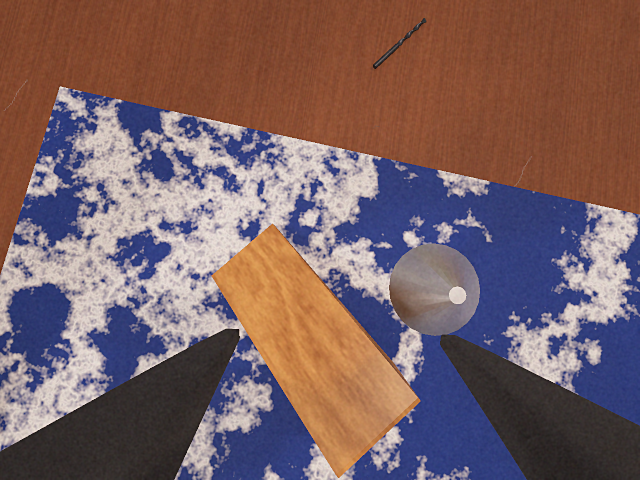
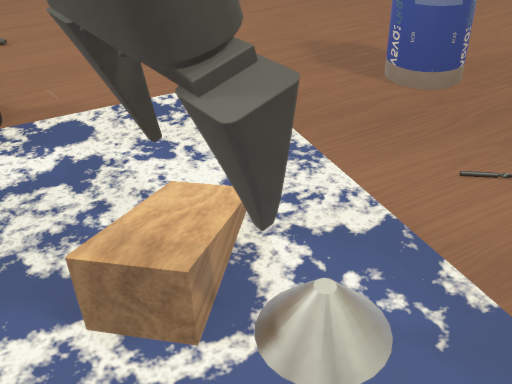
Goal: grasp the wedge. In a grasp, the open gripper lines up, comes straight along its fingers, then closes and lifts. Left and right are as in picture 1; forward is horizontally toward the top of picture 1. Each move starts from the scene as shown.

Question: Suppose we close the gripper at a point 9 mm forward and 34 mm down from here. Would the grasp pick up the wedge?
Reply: No

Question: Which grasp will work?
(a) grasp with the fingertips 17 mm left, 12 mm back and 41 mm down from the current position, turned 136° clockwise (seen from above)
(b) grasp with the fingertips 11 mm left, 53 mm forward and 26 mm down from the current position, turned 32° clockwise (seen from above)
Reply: (a)

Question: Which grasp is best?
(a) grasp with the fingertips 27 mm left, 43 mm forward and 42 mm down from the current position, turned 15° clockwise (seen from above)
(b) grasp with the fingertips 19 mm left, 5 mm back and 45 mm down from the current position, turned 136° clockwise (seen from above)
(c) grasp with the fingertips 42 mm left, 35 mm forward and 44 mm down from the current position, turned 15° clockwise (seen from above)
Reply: (b)

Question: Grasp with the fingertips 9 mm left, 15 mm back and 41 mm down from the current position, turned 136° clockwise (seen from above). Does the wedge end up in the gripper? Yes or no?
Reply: Yes

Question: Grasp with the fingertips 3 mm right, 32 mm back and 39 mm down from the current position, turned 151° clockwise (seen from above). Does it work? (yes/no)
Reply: yes

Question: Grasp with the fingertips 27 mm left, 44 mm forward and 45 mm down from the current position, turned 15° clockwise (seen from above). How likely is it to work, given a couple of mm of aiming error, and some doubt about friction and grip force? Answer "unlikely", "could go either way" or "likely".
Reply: unlikely

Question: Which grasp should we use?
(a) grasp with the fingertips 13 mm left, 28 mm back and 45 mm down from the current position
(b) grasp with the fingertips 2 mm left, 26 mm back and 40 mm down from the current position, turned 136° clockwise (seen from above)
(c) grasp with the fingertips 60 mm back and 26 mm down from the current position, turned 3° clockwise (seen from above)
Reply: (b)

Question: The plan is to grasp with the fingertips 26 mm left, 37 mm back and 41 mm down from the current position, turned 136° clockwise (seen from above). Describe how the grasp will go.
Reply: A finger hits the wedge on the way in.

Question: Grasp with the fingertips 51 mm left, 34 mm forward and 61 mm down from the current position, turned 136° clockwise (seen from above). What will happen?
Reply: A finger hits the table on the way in.
